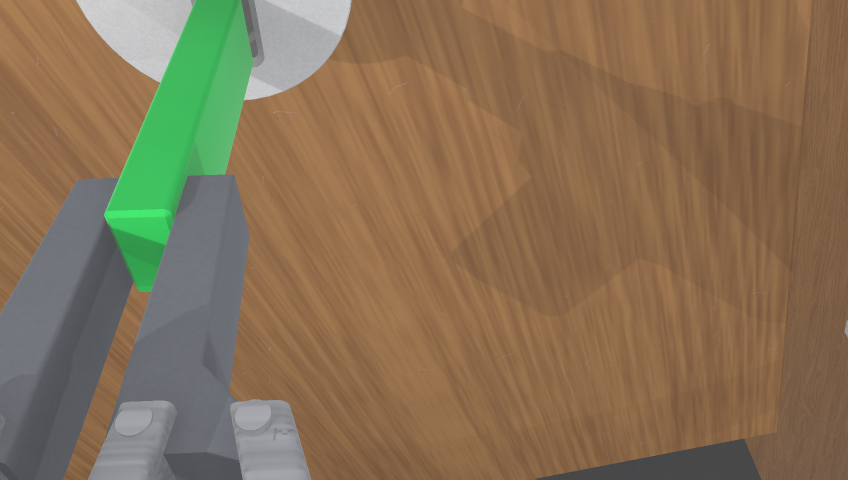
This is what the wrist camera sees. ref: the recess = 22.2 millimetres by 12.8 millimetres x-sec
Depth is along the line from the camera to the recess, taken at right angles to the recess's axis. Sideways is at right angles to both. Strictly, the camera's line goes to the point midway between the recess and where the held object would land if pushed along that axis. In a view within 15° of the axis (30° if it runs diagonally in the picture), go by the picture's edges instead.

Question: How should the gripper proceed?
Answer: It's lined up and straight, so slide it straight in.
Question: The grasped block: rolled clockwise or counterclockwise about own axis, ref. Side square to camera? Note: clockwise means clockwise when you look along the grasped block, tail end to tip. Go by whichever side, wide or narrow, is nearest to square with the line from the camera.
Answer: Counterclockwise
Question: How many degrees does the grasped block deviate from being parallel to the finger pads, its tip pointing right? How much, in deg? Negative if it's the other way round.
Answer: -0.1
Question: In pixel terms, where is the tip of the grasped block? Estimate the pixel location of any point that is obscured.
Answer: [226, 30]
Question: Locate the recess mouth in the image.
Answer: [227, 25]
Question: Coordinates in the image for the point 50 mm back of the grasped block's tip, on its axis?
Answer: [190, 138]
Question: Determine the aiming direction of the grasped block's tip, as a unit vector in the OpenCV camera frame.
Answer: [-0.05, -0.70, 0.72]
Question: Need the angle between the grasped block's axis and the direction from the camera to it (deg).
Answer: 29.5°
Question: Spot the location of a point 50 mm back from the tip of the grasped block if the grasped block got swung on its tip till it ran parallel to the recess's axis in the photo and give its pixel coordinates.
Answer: [190, 137]
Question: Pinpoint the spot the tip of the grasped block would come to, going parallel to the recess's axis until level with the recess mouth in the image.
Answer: [228, 25]
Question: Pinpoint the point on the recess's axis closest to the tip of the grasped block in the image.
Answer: [226, 30]
